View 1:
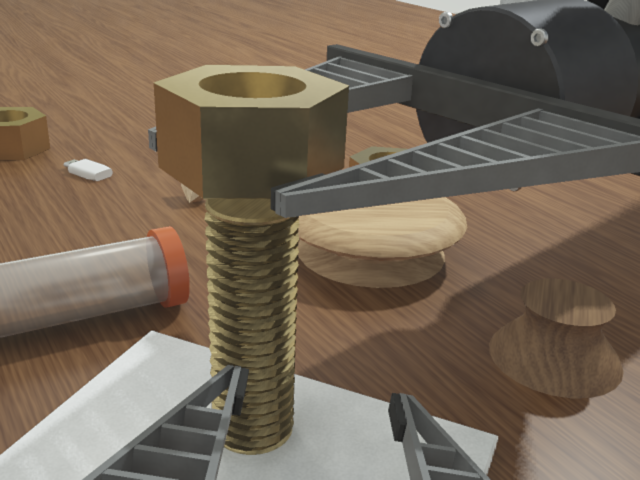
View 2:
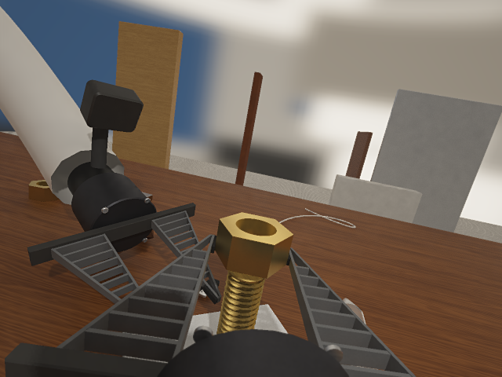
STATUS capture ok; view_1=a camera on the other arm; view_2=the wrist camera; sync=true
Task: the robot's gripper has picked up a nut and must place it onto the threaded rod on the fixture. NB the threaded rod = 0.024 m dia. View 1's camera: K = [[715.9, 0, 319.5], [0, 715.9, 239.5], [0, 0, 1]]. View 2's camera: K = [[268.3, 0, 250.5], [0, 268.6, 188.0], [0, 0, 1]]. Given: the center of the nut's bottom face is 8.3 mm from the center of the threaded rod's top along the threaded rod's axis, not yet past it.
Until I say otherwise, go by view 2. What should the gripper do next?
It's lined up and straight, so push it straight on.

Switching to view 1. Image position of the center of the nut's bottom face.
(252, 168)

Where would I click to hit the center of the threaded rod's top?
(252, 200)

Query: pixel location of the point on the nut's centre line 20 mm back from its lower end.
(252, 85)

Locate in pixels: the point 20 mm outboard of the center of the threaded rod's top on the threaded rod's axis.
(252, 121)

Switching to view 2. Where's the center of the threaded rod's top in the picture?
(247, 269)

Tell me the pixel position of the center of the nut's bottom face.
(250, 257)

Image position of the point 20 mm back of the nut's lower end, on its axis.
(256, 227)

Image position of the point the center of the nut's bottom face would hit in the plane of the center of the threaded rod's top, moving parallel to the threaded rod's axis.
(247, 269)

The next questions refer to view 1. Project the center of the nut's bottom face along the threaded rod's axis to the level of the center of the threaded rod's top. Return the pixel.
(252, 200)

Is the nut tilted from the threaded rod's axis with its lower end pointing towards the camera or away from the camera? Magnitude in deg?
0°
